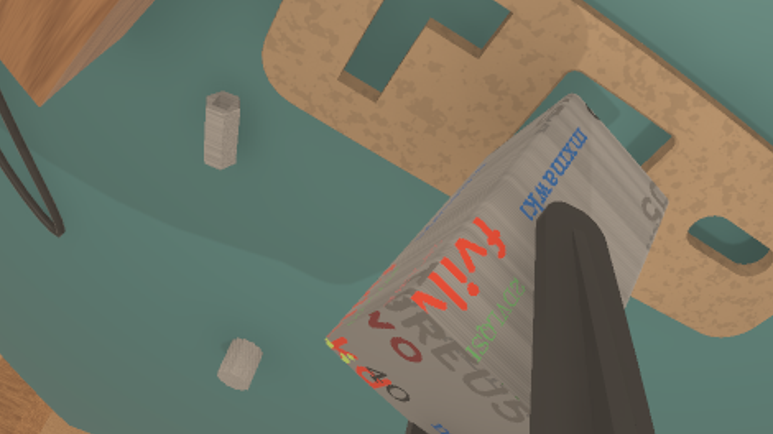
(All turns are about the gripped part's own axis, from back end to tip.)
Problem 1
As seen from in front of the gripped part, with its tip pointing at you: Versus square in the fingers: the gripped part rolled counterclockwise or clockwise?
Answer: Counterclockwise
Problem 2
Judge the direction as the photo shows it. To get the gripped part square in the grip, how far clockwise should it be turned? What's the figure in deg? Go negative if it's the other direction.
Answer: -14
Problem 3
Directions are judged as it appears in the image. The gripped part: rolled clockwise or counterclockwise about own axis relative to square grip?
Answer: Clockwise
